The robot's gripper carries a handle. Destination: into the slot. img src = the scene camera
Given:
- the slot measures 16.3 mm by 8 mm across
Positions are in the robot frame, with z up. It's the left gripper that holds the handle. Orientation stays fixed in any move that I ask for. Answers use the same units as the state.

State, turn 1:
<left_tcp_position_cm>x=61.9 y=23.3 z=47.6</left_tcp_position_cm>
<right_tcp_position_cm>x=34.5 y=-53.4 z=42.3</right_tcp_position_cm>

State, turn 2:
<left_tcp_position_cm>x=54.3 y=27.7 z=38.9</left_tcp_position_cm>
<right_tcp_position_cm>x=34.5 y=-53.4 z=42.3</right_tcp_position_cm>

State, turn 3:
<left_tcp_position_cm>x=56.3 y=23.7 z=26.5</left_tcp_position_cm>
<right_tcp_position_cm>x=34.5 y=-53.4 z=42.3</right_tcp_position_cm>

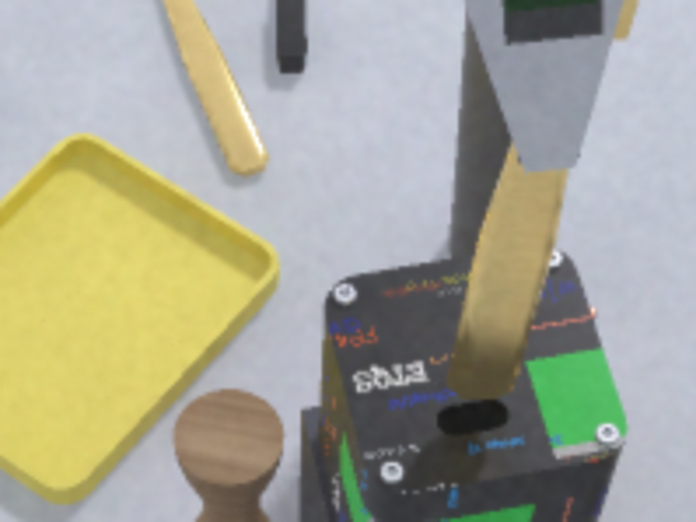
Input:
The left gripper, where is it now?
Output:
x=56.3 y=23.7 z=26.5

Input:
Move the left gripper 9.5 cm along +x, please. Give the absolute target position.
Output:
x=65.8 y=23.7 z=26.5

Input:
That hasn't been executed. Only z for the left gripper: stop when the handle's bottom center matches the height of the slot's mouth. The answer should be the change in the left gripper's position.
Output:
x=0.0 y=0.0 z=-0.7
